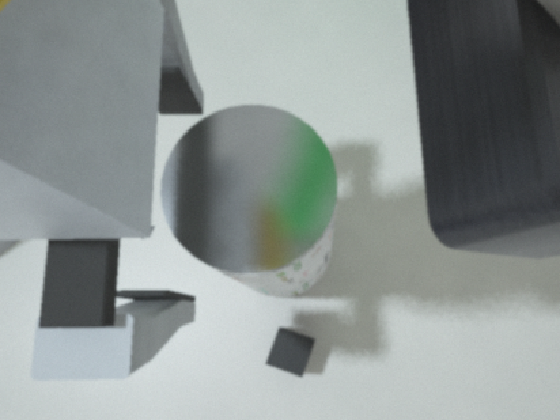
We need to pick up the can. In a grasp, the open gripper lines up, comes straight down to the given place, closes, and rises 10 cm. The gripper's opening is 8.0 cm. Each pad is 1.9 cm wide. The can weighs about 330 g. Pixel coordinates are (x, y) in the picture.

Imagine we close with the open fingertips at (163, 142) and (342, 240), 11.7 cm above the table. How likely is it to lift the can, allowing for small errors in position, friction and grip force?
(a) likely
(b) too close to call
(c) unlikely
a
